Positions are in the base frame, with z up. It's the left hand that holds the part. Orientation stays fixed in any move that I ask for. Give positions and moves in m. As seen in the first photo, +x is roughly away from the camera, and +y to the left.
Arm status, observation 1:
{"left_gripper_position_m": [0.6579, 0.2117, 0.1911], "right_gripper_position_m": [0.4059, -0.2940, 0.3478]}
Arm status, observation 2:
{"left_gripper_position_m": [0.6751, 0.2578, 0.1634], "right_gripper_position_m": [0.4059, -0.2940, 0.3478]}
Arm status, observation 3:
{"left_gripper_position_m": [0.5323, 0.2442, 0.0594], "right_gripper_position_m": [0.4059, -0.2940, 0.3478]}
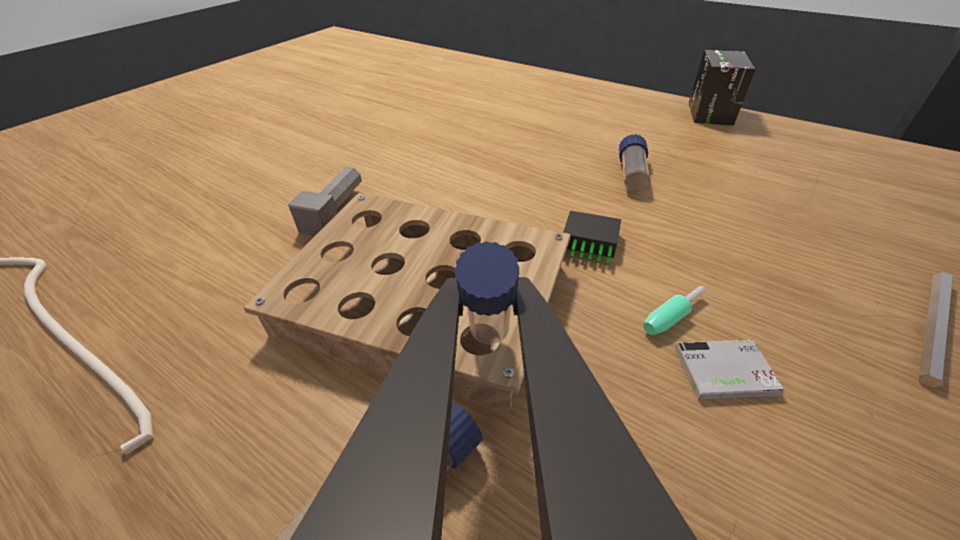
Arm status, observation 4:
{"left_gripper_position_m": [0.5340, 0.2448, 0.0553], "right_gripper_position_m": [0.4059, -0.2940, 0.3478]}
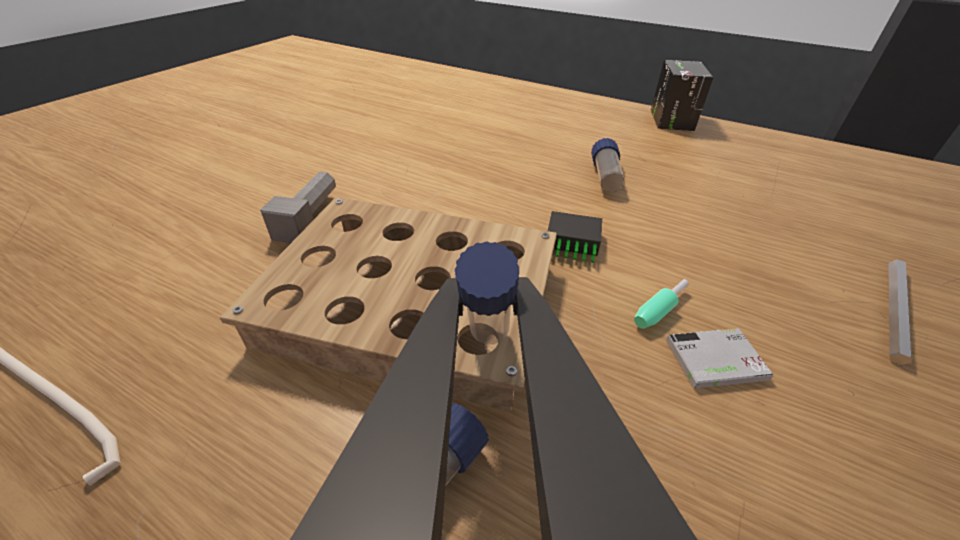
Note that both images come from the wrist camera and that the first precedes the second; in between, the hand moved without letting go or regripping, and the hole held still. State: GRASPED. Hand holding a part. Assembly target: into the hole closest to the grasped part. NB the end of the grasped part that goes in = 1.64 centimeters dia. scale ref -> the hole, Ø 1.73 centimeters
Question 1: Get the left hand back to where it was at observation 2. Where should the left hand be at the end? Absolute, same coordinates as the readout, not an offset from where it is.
[0.6751, 0.2578, 0.1634]
